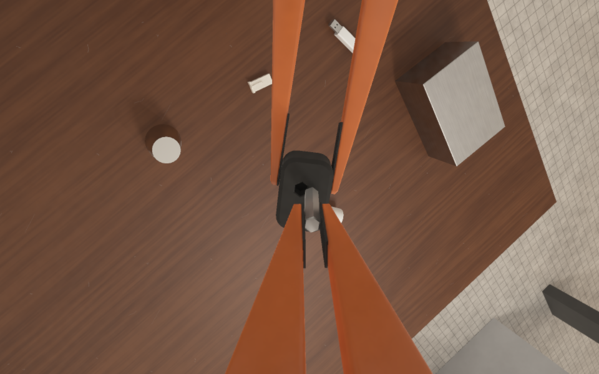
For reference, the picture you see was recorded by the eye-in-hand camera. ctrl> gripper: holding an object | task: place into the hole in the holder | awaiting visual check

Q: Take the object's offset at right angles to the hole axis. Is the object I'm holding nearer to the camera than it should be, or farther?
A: It's farther than it should be.

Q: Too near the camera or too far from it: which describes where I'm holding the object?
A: Too far from it.

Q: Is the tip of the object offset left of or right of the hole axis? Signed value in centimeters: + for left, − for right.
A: -0.45

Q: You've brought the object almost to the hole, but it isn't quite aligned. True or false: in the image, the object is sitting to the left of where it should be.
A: False

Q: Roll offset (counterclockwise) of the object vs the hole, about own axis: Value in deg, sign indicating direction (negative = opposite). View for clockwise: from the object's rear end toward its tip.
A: -1.6

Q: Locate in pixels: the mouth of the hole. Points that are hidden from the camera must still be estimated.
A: (301, 189)

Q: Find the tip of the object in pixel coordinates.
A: (311, 193)

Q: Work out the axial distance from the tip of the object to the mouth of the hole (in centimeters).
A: 0.11 cm

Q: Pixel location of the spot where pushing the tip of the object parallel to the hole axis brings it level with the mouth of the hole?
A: (311, 192)

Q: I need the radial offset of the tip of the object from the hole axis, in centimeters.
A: 0.49 cm
